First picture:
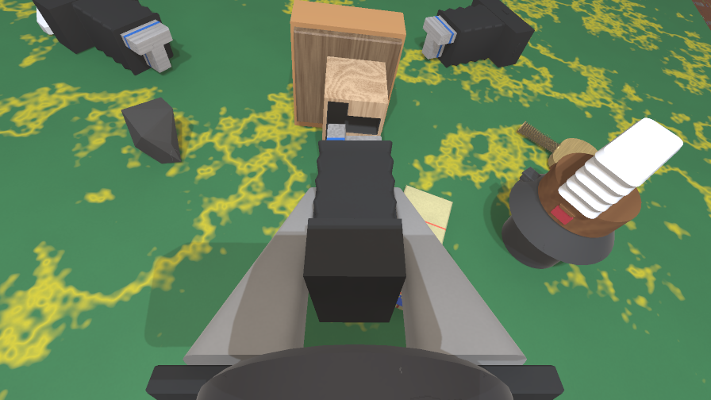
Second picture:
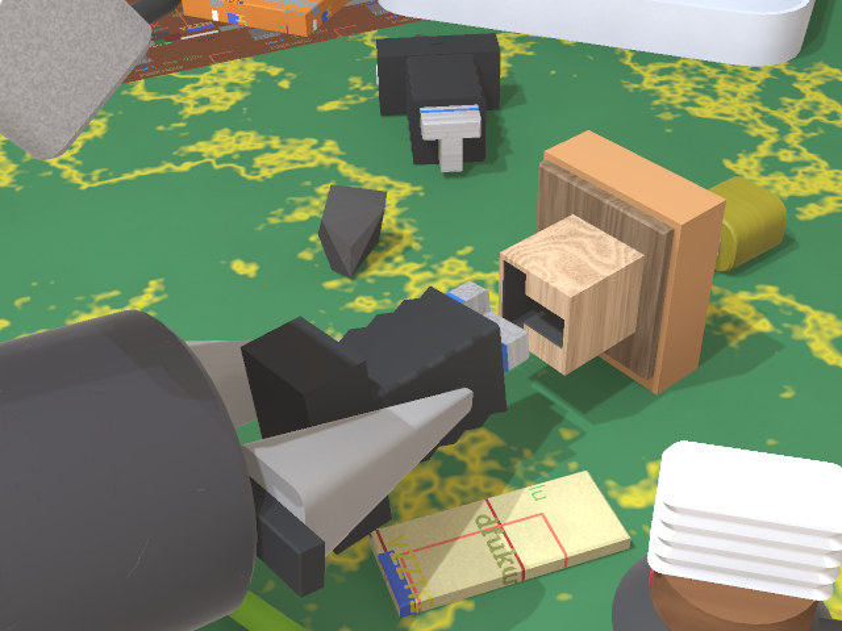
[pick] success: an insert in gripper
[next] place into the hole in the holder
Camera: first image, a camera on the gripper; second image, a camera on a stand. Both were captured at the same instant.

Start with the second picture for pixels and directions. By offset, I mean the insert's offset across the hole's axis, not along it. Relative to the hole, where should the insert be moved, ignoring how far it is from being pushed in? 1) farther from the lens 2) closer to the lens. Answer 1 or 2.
1

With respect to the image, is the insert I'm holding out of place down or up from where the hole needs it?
up

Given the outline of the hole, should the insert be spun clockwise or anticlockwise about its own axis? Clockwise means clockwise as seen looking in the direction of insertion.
Clockwise
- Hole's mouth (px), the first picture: (353, 124)
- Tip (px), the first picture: (355, 141)
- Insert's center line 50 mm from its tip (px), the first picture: (354, 254)
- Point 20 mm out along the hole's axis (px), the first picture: (352, 160)
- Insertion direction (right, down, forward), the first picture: [0.00, -0.84, 0.54]
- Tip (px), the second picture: (501, 328)
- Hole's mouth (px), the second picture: (532, 314)
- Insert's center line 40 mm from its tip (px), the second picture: (379, 400)
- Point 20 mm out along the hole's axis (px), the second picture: (475, 346)
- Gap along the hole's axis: 11.8 mm
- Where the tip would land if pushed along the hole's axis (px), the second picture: (534, 309)
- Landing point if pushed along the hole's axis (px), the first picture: (355, 121)

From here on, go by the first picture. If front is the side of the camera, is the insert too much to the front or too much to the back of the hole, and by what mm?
Too much to the front, 1.8 mm.

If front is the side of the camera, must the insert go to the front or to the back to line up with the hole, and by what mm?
To the back, 1.8 mm.
